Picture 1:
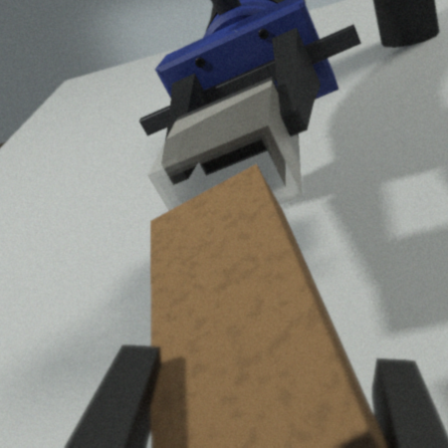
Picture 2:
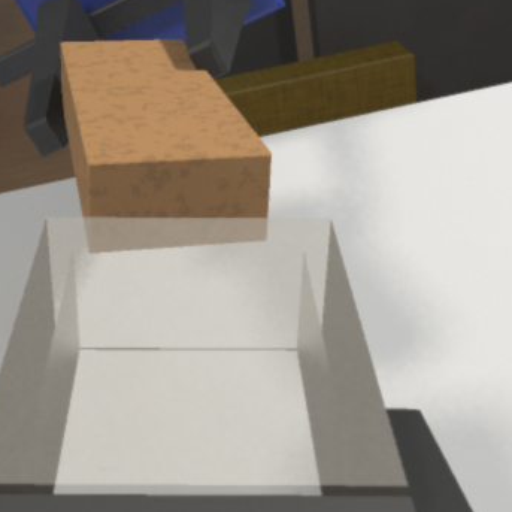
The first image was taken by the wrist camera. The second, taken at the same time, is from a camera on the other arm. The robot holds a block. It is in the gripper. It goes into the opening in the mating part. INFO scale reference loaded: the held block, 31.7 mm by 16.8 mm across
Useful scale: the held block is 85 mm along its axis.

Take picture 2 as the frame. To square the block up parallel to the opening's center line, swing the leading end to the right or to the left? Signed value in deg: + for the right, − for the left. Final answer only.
-11
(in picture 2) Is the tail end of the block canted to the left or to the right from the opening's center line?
left
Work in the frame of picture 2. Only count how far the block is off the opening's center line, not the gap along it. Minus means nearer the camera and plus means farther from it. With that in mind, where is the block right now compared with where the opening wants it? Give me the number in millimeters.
-2.0 mm
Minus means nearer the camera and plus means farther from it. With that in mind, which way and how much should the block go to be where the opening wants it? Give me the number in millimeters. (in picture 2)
+2.0 mm
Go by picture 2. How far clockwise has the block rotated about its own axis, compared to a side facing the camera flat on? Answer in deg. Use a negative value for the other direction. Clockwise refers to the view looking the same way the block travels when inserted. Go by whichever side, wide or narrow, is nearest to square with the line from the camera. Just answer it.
-23
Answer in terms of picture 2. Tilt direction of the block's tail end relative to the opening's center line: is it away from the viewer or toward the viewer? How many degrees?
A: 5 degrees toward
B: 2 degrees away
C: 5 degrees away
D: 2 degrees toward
C
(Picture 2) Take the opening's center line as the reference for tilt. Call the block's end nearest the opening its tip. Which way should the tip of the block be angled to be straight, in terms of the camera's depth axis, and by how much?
Away from the camera, 5°
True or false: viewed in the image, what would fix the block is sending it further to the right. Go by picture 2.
True
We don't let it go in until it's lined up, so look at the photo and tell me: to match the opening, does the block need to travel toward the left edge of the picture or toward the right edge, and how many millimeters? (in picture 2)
Toward the right edge, 1.4 mm
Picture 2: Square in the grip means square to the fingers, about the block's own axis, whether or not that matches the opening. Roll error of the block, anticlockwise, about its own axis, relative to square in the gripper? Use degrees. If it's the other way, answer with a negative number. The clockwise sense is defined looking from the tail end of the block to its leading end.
29
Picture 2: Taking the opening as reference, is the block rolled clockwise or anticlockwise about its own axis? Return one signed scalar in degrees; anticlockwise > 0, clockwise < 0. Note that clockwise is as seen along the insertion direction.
2
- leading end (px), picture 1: [218, 215]
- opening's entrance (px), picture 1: [225, 185]
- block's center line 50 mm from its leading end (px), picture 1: [247, 343]
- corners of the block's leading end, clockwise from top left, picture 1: [150, 220], [256, 163], [283, 211], [182, 264]
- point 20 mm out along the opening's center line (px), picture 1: [218, 218]
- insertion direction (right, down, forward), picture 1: [0.02, -0.42, 0.91]
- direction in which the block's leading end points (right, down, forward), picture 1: [-0.20, -0.41, 0.89]
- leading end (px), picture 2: [181, 204]
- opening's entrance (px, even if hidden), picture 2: [188, 291]
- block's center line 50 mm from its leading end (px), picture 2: [140, 112]
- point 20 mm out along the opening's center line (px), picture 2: [189, 221]
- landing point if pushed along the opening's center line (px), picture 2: [179, 280]
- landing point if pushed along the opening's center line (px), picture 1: [226, 178]
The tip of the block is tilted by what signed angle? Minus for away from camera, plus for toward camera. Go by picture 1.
-3°
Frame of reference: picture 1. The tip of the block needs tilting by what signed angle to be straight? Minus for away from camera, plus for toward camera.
+3°
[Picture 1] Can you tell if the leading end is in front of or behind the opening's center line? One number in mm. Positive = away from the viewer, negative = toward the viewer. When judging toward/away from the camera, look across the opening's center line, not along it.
-2.4
